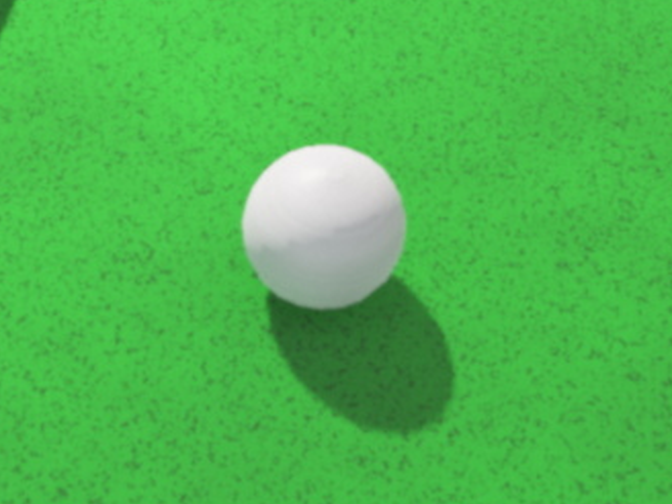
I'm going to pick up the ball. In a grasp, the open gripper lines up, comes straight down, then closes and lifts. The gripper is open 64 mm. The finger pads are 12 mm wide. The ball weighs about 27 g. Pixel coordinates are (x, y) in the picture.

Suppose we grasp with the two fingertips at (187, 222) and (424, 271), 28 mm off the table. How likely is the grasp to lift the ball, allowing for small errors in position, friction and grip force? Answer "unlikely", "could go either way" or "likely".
could go either way
